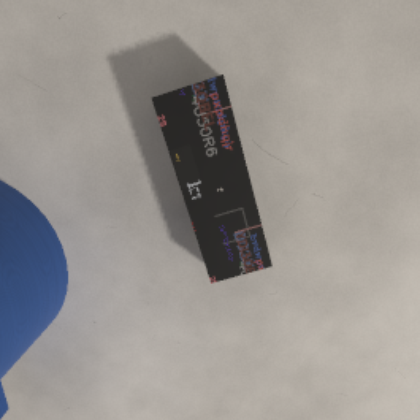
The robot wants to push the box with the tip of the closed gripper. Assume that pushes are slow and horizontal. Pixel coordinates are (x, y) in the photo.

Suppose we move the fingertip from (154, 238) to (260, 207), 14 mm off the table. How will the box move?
It slides, and turns counterclockwise by about 45° (seen from above).
